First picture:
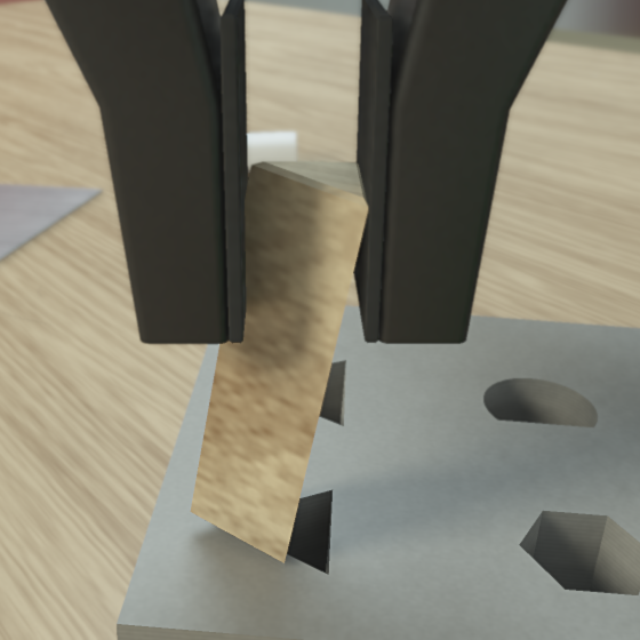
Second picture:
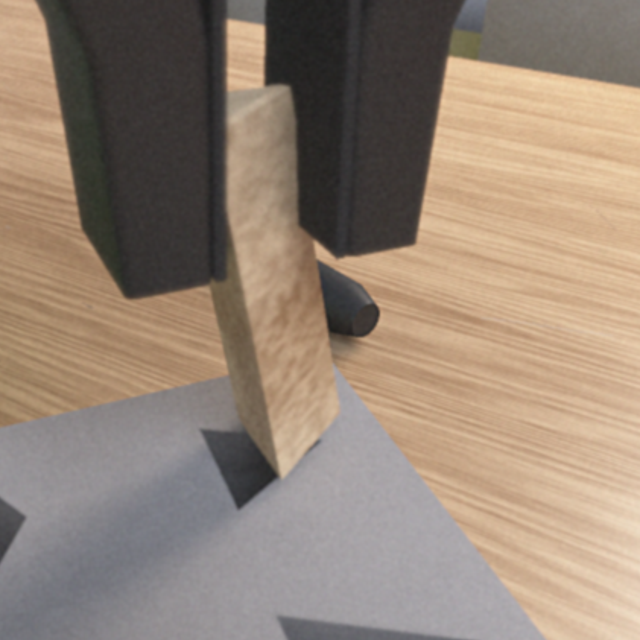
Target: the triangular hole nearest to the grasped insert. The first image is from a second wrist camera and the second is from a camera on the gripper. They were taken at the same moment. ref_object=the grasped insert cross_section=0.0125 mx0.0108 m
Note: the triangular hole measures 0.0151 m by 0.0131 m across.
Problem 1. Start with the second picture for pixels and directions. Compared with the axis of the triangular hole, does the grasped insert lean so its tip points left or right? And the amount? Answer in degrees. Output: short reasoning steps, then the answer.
Tip at (287, 439)
30 mm back along its center line: (244, 216)
If it were straight, that would be at (281, 208)
The difference has a component of 37.1 px left
At about 9.67 px/mm, that's 37.1 / 9.67 = 3.8 mm
Its rear end leans asin(3.8 / 30) = 7° that way, so its tip points right
=> 7° right
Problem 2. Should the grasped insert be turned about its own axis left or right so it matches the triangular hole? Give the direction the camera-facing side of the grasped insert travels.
left
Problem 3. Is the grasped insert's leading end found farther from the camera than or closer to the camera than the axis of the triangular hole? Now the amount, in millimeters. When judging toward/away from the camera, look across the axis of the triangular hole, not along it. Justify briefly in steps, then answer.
The second picture: tip at (287, 439), triangular hole at (253, 458)
The first picture: tip at (252, 524), triangular hole at (293, 526)
Let g be the gap along the axis, d the offset away from the second picture's camera, and s the offset to the right in the second picture
s ≈ 4.0 mm
In the second picture it looks 2.0 mm out along the axis: 0.77 g + 0.64 d - 0.02 s = 2.0
In the first picture it looks 0.0 mm out along the axis: 0.78 g - 0.59 d + 0.22 s = 0.0
Solving: g = 0.7 mm, d = 2.4 mm
=> 2.4 mm farther
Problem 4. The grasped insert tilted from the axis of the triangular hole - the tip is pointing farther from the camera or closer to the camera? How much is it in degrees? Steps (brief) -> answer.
If it were straight, the grasped insert would be seen about 51° from end-on
It's seen about 49° from end-on
Its rear end leans 51 - 49 = 2° closer to the camera, so its tip points farther from the camera
=> 2° farther
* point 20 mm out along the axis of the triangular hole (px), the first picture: (302, 375)
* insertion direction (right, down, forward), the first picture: [-0.06, 0.90, 0.42]
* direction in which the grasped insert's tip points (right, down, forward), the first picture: [-0.19, 0.88, 0.42]
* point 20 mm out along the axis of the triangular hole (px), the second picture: (246, 309)
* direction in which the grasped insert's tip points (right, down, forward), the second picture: [0.16, 0.87, 0.46]
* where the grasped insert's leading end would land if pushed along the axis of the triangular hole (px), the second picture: (287, 443)
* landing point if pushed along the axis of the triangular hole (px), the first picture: (252, 528)
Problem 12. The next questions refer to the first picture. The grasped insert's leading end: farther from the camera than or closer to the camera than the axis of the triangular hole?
closer
